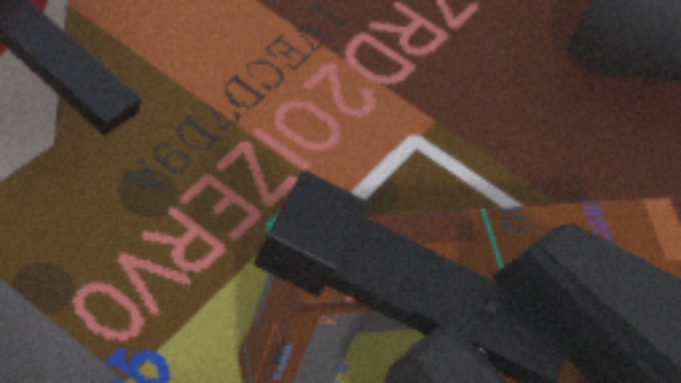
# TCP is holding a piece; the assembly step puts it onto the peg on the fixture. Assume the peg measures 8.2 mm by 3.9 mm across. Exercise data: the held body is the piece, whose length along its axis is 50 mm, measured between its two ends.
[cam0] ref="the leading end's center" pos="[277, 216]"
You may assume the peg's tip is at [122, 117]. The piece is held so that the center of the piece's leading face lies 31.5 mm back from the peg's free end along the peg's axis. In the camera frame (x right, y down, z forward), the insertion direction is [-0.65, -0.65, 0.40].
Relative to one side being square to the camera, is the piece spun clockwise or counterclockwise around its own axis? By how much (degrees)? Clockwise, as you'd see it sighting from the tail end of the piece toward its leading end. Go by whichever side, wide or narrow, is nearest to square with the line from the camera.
34.1 degrees clockwise
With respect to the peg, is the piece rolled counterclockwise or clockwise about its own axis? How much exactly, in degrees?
0.6 degrees counterclockwise
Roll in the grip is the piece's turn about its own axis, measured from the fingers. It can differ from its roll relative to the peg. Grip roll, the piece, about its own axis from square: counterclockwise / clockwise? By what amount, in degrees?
11.2 degrees clockwise
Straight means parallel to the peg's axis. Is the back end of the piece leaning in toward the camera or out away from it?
away
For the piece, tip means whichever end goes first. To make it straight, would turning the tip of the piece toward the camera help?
No
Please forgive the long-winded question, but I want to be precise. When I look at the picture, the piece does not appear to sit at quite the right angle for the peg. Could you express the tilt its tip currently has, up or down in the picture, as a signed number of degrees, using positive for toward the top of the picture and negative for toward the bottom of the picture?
-14.7°
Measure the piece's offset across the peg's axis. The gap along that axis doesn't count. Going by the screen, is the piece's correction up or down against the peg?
The correction is down on the screen.
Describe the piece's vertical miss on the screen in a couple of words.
Too far up
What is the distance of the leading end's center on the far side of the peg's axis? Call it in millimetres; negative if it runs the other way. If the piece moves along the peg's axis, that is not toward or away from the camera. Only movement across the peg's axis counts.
3
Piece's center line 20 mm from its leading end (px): [388, 272]
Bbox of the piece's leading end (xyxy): [251, 167, 303, 266]
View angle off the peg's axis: 66.5 degrees
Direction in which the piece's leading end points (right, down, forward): [-0.87, -0.46, 0.17]
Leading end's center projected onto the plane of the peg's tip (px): [145, 101]
